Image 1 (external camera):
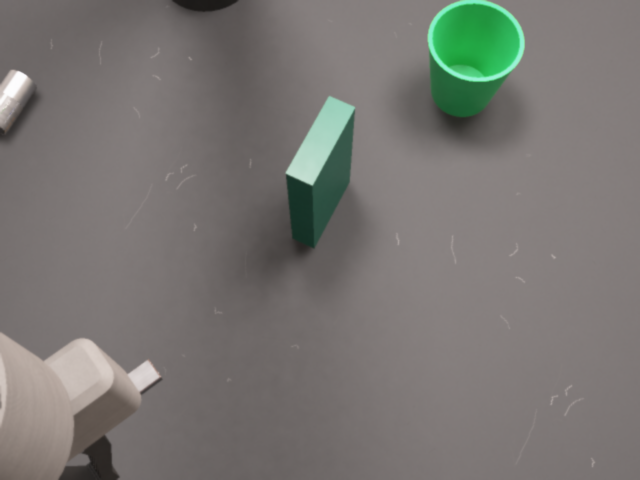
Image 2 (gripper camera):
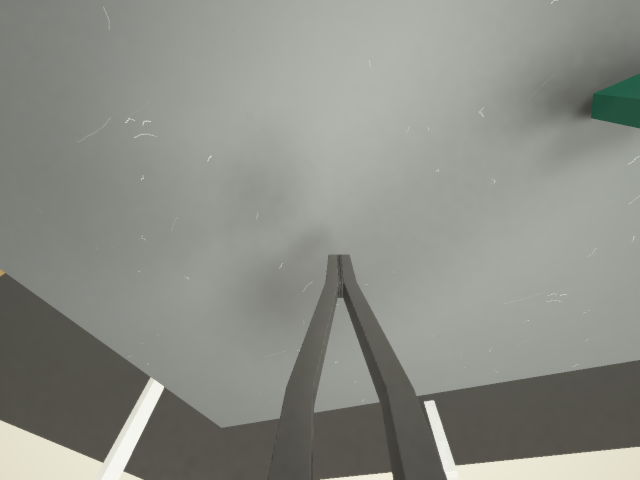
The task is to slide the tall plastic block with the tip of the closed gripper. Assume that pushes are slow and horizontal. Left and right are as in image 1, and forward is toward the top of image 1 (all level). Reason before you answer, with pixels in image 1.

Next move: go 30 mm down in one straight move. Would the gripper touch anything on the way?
Path of the gripper's tip: (105, 475) to (116, 479)
Height above the table: 106 mm to 76 mm
Nothing is in the way.
Answer: No.
